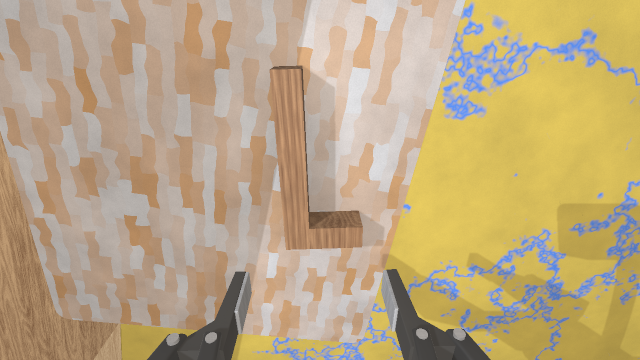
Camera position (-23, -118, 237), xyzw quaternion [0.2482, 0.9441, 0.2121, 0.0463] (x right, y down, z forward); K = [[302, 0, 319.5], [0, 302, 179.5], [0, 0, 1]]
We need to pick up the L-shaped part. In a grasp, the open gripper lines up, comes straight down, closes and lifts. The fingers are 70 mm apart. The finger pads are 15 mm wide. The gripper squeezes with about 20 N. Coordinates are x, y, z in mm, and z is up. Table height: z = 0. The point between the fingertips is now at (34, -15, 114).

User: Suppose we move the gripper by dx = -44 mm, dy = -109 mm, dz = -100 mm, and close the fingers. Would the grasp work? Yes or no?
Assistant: No

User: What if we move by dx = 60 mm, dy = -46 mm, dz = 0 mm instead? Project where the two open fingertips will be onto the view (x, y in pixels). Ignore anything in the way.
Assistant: (102, 268) and (239, 266)

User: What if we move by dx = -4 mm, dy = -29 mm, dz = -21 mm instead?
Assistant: (234, 216) and (359, 215)
